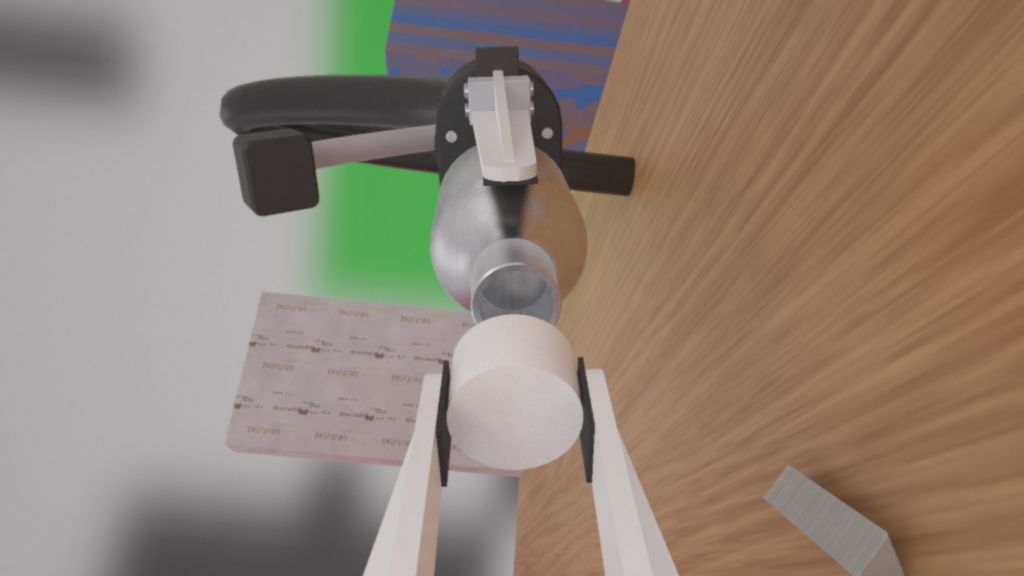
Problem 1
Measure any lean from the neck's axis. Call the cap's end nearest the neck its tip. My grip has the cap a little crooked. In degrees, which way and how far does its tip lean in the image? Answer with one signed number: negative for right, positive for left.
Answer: -2°
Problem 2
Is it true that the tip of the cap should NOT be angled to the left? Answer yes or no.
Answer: no
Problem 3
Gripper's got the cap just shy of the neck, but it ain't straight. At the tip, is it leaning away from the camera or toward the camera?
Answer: Toward
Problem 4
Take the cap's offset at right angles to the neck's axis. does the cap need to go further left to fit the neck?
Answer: no
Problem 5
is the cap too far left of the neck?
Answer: yes
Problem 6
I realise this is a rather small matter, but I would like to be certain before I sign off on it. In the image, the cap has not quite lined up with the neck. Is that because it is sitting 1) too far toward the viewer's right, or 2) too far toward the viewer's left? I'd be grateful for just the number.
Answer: 2
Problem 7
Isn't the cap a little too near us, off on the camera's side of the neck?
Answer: No
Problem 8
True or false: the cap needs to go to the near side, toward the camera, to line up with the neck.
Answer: True
